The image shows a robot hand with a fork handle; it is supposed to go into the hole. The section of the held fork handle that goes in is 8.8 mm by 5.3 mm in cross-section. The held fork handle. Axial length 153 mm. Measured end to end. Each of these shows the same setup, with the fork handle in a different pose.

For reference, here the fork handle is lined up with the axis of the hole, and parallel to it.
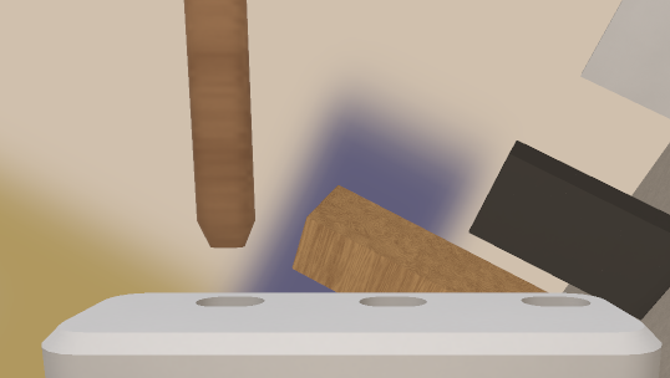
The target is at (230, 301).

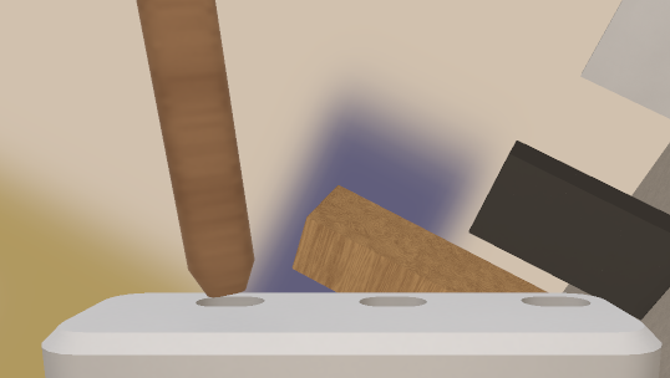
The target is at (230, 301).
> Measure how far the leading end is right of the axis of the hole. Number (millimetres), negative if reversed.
-0.5
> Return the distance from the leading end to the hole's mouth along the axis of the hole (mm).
4.3

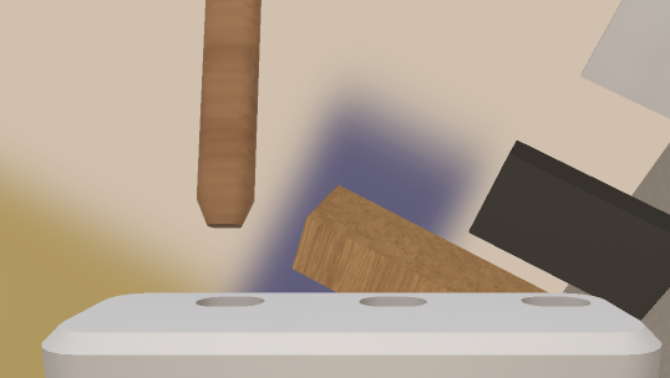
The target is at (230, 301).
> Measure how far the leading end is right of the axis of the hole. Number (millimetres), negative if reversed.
-0.3
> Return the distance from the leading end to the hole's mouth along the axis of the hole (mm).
11.8

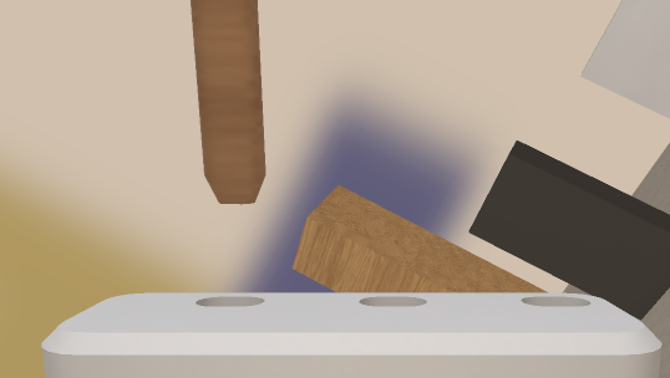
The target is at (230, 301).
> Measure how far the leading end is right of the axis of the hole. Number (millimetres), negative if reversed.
1.7
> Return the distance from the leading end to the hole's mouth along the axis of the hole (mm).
15.7

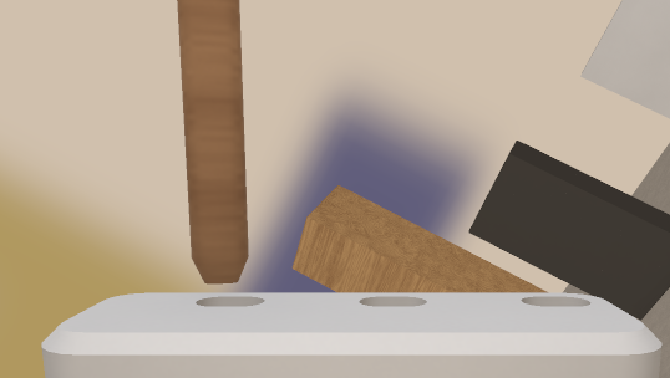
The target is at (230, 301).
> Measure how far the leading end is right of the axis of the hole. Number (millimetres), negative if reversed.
-1.2
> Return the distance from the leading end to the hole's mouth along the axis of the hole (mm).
2.8

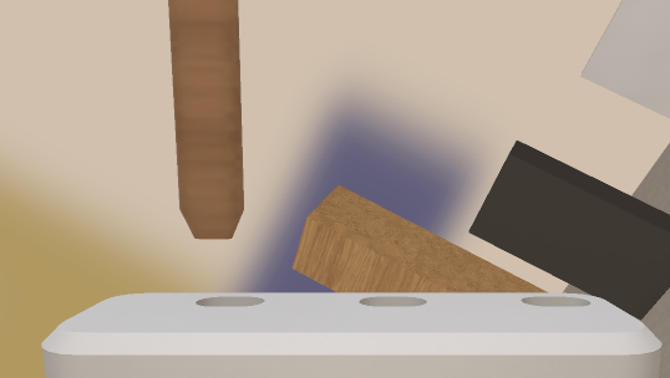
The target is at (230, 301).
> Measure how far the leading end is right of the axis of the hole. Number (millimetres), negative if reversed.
-2.0
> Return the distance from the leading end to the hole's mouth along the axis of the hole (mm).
11.1
